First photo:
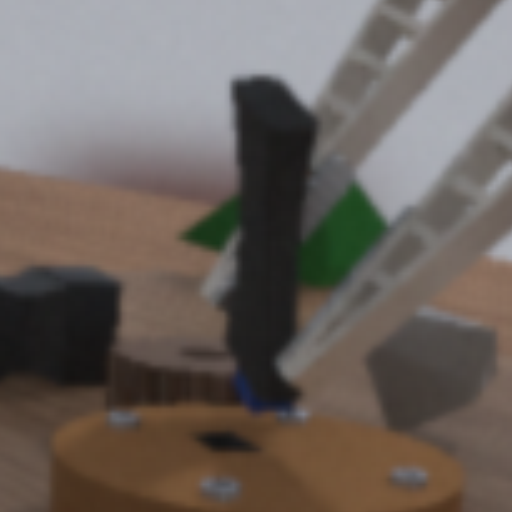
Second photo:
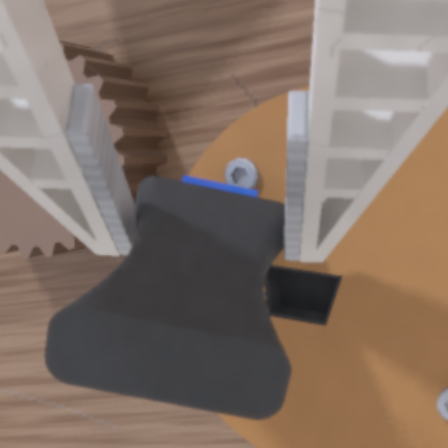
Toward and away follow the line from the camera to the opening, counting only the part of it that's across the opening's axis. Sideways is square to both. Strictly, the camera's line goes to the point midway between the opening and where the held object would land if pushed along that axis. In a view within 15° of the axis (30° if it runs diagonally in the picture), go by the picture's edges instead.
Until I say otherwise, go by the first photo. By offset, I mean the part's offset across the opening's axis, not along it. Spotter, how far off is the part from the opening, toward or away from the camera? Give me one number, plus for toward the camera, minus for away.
-19.3 mm

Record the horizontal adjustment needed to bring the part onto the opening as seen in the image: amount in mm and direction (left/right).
5.9 mm left

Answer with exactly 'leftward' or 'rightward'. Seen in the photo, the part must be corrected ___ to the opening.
leftward

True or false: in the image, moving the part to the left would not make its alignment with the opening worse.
True

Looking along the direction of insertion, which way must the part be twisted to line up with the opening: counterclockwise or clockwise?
counterclockwise

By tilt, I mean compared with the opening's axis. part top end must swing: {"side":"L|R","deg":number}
{"side":"R","deg":3}

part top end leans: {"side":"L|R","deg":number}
{"side":"L","deg":3}

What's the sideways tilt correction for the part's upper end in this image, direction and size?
Right, 3°

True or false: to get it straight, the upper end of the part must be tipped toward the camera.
False
